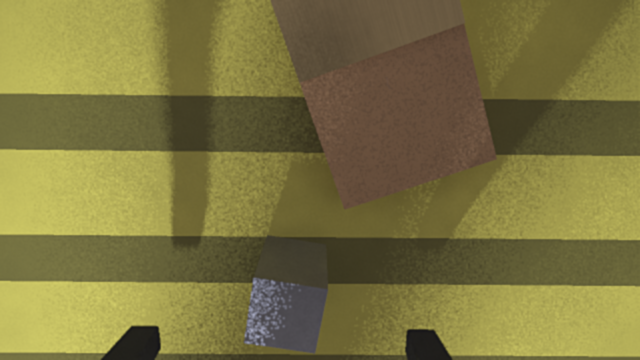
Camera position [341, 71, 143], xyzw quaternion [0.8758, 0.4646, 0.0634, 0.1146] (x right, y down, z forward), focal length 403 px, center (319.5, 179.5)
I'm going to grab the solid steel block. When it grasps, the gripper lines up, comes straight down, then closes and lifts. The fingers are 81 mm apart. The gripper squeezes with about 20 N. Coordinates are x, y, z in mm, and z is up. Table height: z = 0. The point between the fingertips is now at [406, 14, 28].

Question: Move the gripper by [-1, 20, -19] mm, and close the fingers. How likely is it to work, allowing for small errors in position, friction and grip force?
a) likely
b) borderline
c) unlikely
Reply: a
